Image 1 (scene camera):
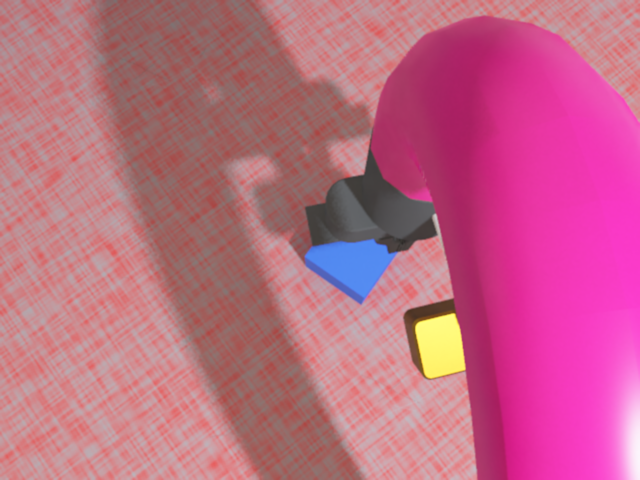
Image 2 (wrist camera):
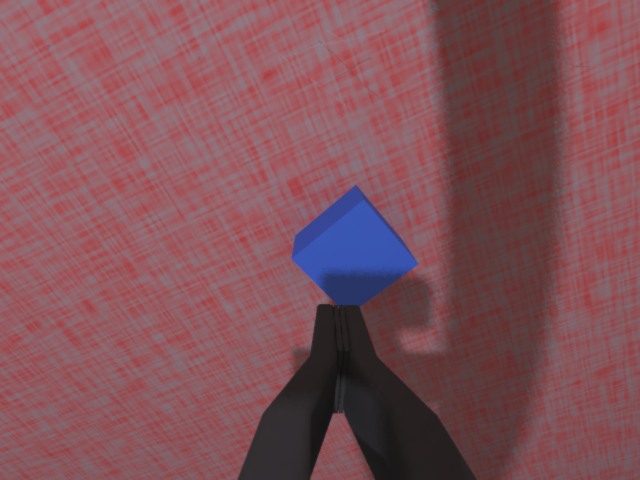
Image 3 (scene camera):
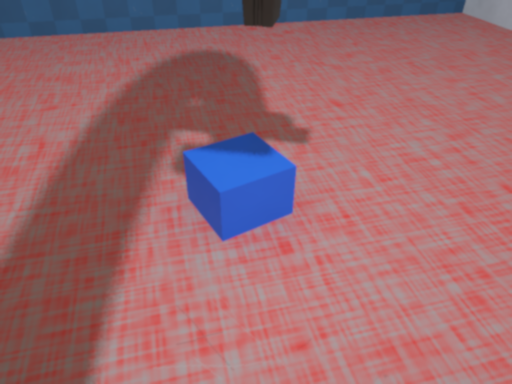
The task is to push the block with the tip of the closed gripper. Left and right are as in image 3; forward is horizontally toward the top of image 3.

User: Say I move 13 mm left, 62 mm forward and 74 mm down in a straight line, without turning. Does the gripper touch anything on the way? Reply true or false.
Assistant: false
